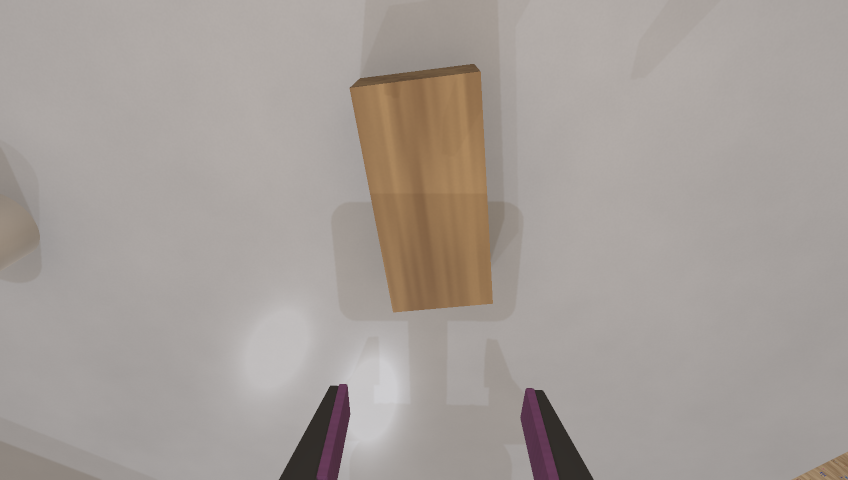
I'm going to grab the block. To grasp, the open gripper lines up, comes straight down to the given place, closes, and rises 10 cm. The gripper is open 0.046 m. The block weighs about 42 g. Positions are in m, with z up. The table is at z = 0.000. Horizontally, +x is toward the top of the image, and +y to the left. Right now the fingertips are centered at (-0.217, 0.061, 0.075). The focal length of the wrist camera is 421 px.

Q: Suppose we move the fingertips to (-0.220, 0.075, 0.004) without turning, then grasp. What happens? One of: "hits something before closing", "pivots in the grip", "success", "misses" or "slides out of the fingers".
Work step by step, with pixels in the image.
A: Open fingertips: (345, 265) and (455, 268)
Their height above the table: 0.004 m
Way in: a finger hits the block at (463, 280).
Answer: hits something before closing
